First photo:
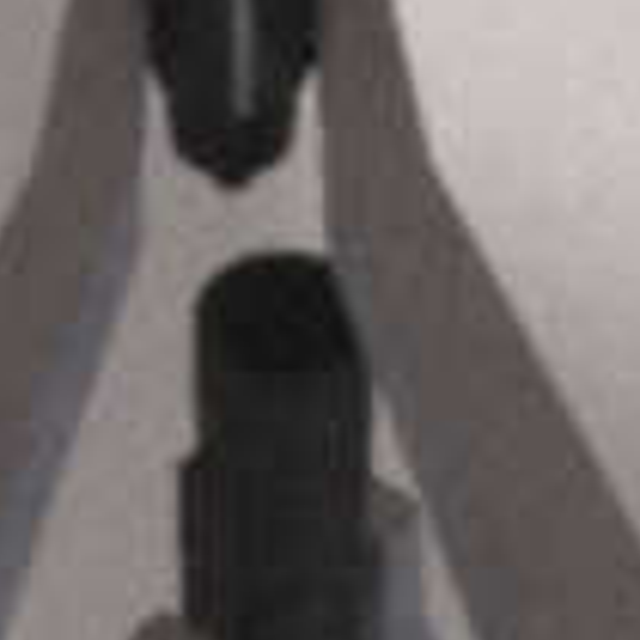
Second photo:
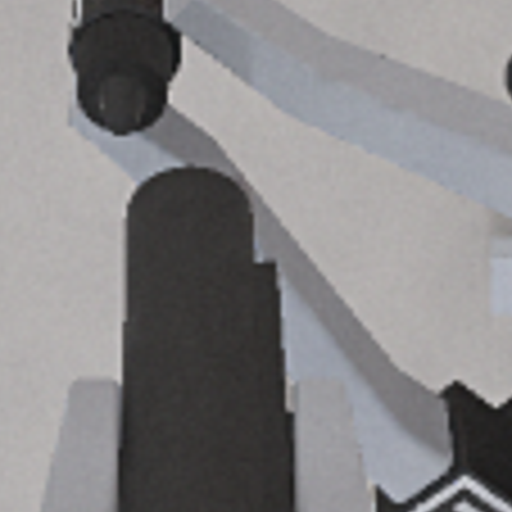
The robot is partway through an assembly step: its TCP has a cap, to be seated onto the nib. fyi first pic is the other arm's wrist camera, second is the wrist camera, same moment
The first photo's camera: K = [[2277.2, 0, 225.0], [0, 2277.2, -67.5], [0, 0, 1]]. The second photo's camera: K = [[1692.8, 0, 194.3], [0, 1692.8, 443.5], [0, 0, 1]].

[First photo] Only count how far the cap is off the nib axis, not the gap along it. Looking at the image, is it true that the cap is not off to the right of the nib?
No
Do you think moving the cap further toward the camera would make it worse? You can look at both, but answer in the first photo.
Yes
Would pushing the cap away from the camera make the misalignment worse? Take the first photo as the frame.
No
